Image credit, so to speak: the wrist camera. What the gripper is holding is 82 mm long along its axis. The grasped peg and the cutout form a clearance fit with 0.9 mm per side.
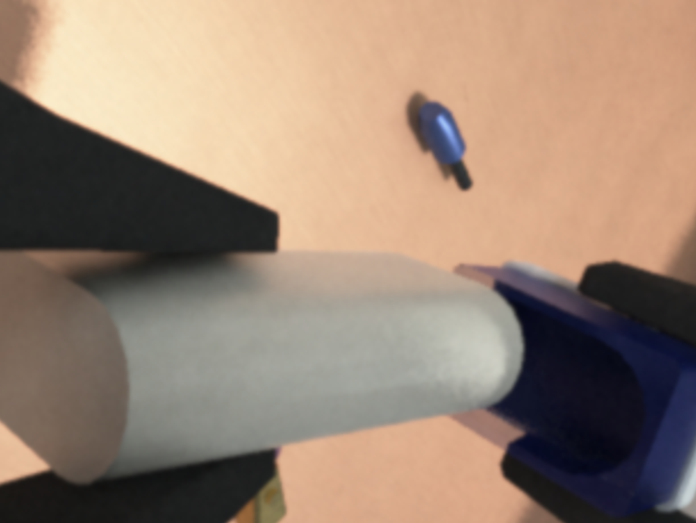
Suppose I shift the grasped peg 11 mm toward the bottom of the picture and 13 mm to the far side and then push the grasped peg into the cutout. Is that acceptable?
No. That move goes the wrong way. Swing the grasped peg's back end 2 degrees toward the top of the picture, pivoting on its tip. Twist it 4 degrees clockwise, as seen from its back end. Shift the grasped peg 11 mm toward the bottom of the picture and 13 mm to the near side. Then guide it straight in.
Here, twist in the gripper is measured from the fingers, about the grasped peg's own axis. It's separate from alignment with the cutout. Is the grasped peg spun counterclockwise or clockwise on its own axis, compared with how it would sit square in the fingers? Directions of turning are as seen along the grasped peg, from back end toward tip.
Clockwise
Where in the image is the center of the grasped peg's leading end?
(425, 326)
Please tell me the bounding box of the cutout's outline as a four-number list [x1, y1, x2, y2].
[438, 295, 643, 476]
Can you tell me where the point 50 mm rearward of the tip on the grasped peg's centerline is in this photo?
(224, 341)
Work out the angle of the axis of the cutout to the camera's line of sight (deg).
30 degrees
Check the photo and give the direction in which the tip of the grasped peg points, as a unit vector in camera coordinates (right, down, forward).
[0.74, 0.04, 0.68]
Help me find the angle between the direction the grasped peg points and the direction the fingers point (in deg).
21 degrees
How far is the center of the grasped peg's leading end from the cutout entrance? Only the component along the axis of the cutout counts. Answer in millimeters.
13 mm
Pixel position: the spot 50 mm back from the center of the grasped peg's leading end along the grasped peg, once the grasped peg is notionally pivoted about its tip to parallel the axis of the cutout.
(221, 327)
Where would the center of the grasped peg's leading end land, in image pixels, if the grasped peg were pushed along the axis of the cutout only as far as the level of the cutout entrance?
(465, 326)
